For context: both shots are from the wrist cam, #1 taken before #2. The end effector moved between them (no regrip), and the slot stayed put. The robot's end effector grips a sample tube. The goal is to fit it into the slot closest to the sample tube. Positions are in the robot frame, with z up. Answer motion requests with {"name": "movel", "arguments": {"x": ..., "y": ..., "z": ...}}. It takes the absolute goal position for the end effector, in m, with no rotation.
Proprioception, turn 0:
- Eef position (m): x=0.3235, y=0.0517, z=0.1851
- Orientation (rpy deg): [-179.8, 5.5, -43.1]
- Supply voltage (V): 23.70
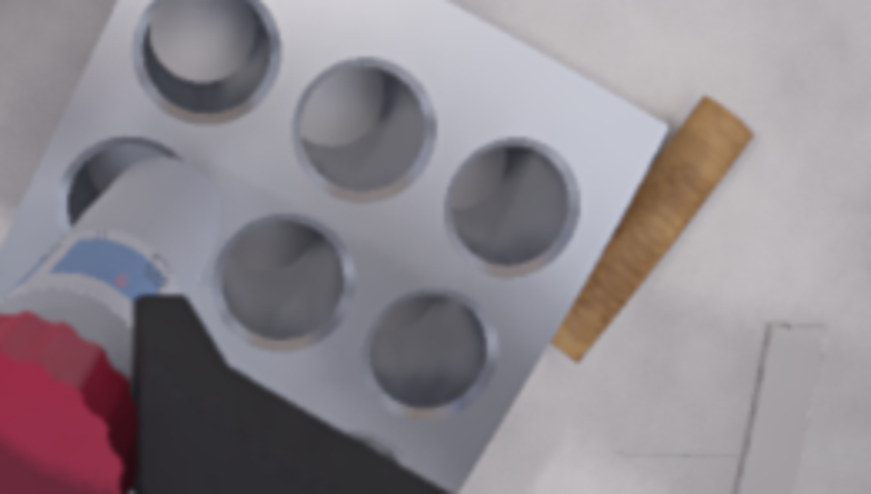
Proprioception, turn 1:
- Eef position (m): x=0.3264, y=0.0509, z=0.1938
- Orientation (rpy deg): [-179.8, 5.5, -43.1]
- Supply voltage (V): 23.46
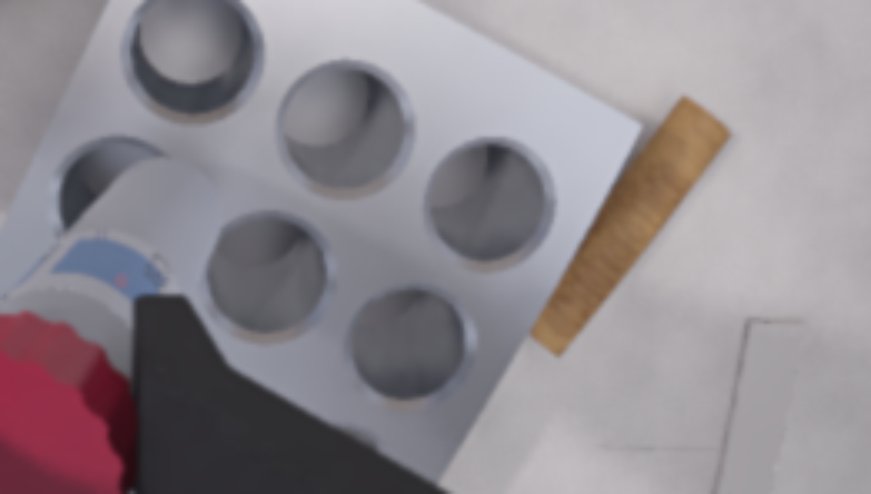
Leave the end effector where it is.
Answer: {"name": "movel", "arguments": {"x": 0.3264, "y": 0.0509, "z": 0.1938}}
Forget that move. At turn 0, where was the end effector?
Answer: x=0.3235, y=0.0517, z=0.1851
